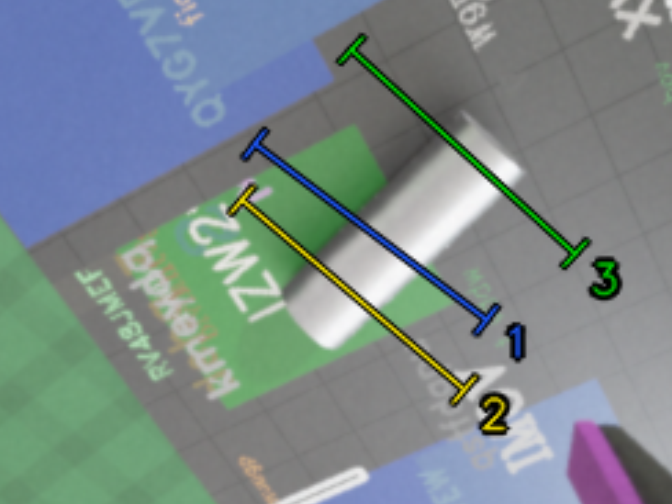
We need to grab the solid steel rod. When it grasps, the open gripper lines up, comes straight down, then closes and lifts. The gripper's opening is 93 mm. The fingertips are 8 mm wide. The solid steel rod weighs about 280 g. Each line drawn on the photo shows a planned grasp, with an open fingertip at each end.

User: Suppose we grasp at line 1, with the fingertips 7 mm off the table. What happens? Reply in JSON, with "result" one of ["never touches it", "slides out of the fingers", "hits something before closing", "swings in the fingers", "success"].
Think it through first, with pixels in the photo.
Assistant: Open fingertips: (255, 143) and (486, 319)
Way in: clear.
The fingers overlap it by 17 mm from their tips.
Width at the pads: 24 mm
Once gripped, the pads press on it head-on.
Weight: about 280 g
Center of mass: (398, 233), 6 mm horizontally from the middle of where it's gripped
The pads can hold that.
Answer: {"result": "success"}
